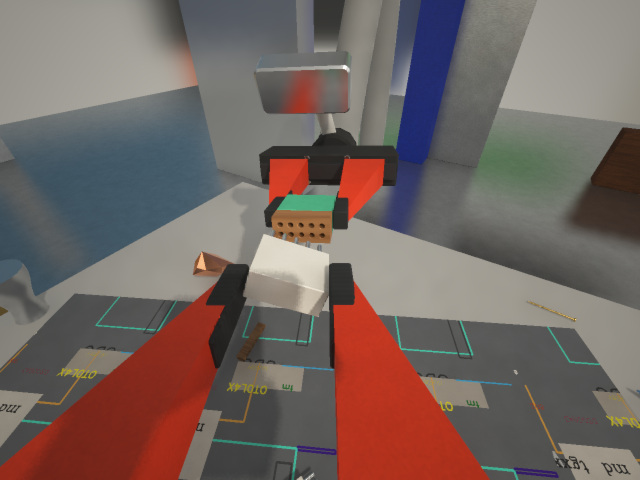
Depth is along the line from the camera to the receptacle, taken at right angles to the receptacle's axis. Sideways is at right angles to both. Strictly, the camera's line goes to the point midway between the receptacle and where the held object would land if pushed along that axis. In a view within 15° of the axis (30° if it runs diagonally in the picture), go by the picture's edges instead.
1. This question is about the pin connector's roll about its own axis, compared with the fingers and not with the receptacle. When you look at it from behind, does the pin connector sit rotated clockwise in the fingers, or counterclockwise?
clockwise
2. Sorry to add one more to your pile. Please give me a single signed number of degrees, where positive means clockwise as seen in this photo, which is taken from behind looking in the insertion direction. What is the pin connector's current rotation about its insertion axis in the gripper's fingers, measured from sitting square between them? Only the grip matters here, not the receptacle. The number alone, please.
21
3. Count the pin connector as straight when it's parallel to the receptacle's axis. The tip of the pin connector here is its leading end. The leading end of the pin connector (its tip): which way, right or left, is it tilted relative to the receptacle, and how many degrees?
Left, 6°
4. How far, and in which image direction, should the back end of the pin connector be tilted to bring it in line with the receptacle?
6° to the left
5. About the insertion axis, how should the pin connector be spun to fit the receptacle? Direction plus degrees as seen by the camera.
CCW 21°
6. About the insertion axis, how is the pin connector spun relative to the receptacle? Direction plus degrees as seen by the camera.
CW 21°
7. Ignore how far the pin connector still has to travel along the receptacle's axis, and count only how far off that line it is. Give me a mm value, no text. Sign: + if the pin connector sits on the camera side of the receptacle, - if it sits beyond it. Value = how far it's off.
2.2
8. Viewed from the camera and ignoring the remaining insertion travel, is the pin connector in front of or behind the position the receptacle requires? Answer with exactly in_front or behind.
in_front
